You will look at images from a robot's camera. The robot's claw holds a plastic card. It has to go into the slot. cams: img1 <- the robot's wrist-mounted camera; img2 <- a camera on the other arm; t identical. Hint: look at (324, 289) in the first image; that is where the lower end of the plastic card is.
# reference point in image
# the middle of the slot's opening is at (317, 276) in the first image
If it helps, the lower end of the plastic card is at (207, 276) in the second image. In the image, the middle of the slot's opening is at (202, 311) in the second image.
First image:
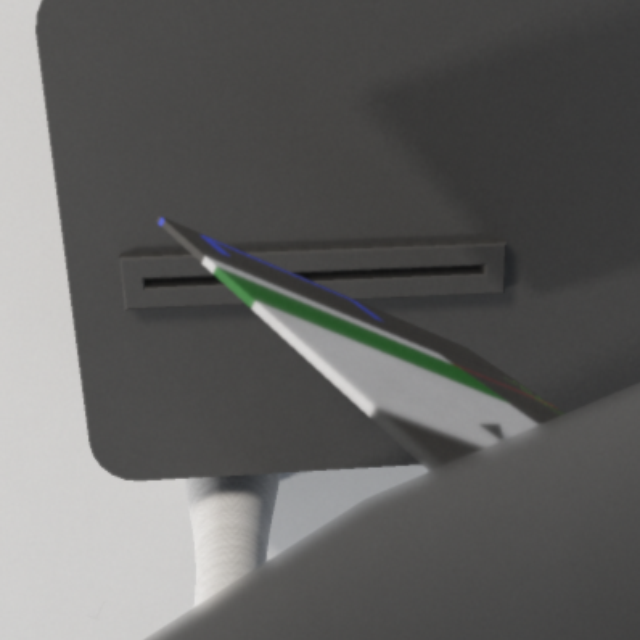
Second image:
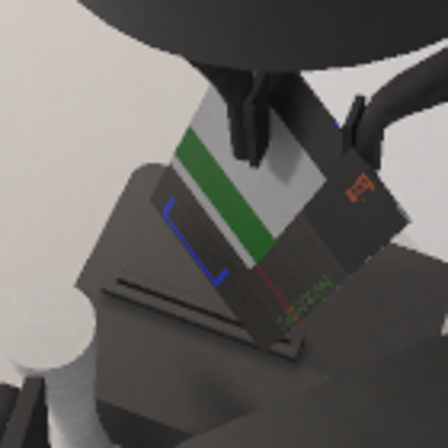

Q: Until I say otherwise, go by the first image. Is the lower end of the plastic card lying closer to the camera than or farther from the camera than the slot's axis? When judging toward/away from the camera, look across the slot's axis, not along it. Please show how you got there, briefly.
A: The first image: tip at (324, 289), slot at (317, 276)
The second image: tip at (207, 276), slot at (202, 311)
Let g be the gap along the axis, d the offset away from the first image's camera, and s the offset to the right in the first image
s ≈ 0.6 mm
In the first image it looks 2.0 mm out along the axis: 0.3 g + 0.96 d - 0.01 s = 2.0
In the second image it looks 9.8 mm out along the axis: 0.46 g - 0.87 d - 0.17 s = 9.8
Solving: g = 16.0 mm, d = -2.9 mm
Answer: closer

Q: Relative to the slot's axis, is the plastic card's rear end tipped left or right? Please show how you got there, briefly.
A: Tip at (324, 289)
50 mm back along its center line: (489, 412)
If it were straight, that would be at (356, 431)
The difference has a component of 135.9 px right
At about 9.19 px/mm, that's 135.9 / 9.19 = 14.8 mm
Its rear end leans asin(14.8 / 50) = 17° that way, so its tip points left
Answer: right

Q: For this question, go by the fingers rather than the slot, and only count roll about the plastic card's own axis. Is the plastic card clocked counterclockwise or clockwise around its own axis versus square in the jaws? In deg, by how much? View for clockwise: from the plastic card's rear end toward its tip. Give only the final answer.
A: clockwise, 29°

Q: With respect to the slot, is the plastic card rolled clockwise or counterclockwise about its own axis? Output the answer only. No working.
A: clockwise

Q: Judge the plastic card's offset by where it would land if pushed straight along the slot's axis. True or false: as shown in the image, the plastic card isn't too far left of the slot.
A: True
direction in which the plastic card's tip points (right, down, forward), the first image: [-0.41, -0.38, 0.83]
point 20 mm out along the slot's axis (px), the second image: (202, 277)
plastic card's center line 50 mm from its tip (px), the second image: (268, 195)
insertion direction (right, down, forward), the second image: [0.00, 0.38, 0.92]
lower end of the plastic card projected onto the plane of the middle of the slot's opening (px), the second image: (206, 302)
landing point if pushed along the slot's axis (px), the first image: (317, 258)

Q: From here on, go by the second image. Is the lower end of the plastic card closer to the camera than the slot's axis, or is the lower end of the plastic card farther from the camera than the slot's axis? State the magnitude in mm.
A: farther, 2.7 mm

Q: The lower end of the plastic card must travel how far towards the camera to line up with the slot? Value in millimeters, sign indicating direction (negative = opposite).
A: +2.7

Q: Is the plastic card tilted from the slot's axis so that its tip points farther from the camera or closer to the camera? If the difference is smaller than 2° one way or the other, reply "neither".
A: farther

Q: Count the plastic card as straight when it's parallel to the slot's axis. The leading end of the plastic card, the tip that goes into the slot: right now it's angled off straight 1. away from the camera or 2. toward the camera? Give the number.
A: 1
